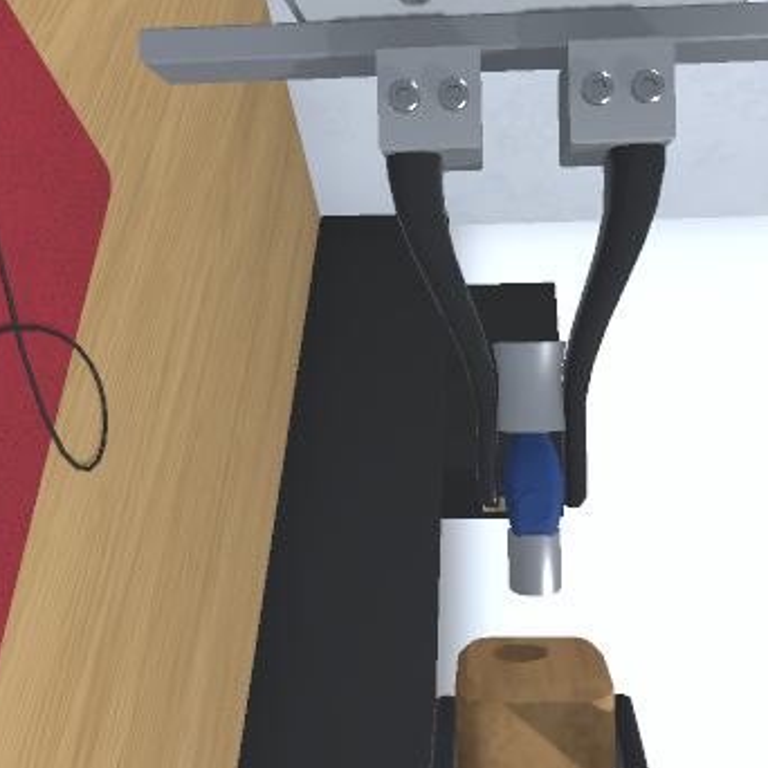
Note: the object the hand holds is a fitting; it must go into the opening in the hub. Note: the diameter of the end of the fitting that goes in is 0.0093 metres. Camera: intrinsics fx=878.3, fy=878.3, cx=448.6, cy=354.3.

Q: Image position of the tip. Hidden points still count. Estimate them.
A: [535, 588]

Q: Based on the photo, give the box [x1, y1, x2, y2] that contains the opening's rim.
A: [492, 641, 546, 660]

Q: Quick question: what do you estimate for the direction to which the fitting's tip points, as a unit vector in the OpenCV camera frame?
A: [0.03, 1.00, 0.03]

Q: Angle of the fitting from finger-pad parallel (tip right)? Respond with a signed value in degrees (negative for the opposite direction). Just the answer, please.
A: 0
